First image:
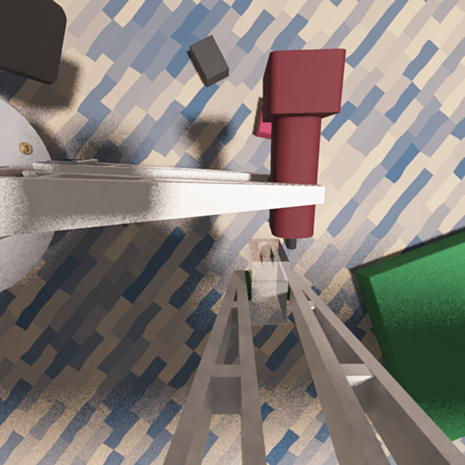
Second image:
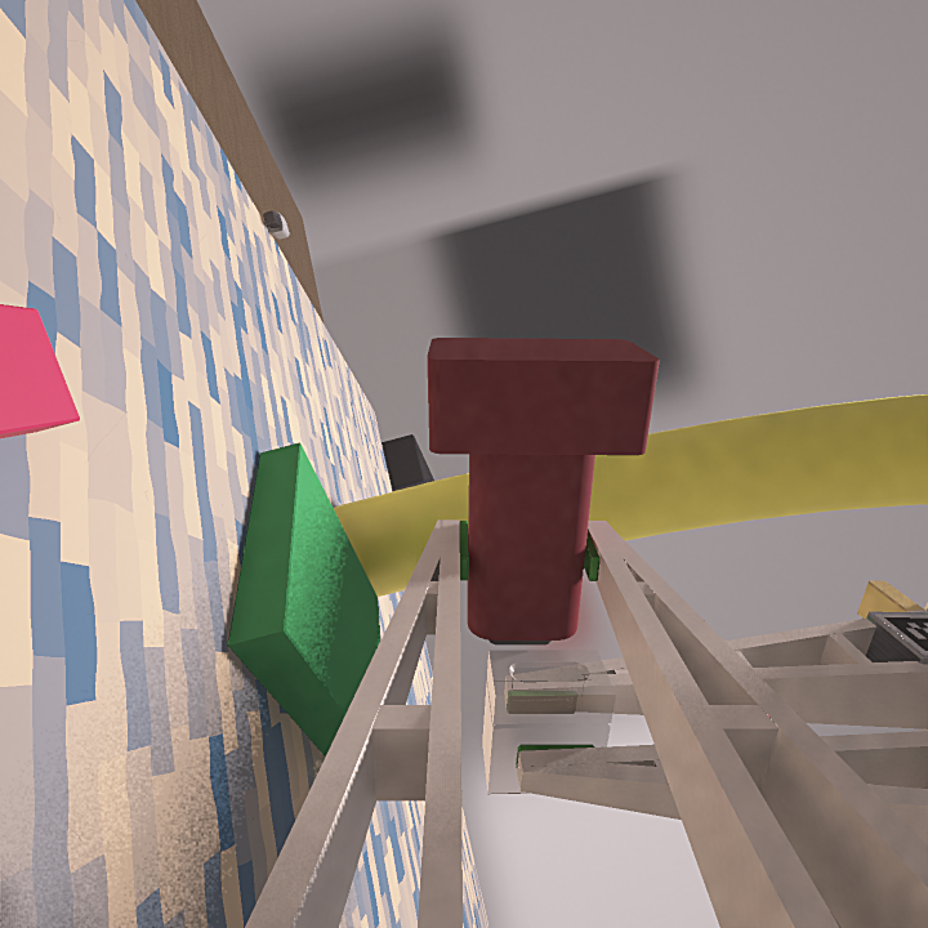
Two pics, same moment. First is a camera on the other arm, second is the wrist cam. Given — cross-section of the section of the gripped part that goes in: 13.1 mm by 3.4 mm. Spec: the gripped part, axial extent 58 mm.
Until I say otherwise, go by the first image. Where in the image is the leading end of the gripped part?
(289, 243)

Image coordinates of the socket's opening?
(266, 248)

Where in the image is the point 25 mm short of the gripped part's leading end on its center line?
(292, 175)

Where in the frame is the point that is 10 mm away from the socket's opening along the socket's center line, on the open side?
(268, 222)

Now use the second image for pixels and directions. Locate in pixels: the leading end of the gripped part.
(519, 639)

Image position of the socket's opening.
(549, 671)

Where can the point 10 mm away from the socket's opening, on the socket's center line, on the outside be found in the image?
(554, 626)

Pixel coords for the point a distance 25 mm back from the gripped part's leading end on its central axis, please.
(526, 528)

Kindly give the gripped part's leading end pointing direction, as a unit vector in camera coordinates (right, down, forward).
[-0.01, 0.93, 0.37]

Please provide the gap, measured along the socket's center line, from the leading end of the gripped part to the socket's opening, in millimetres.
0.3

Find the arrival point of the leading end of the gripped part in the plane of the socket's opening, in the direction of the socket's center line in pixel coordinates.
(519, 641)

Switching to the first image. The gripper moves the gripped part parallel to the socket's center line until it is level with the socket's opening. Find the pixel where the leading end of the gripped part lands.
(289, 244)

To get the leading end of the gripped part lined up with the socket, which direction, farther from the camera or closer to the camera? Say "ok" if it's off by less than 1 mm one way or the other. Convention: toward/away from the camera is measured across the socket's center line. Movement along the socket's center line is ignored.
Closer

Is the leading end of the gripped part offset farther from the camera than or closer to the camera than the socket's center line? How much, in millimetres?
5.8 mm farther

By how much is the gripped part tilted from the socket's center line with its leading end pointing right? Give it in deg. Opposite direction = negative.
1.3

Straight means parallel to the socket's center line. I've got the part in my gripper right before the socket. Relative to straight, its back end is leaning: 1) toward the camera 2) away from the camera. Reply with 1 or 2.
2

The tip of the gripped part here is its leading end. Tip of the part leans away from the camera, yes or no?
No

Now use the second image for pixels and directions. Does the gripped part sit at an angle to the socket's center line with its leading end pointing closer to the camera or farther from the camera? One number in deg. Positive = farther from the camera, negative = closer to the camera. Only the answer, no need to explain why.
1.4

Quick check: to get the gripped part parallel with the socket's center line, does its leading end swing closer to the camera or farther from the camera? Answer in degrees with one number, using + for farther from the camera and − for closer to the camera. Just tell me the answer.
-1.4
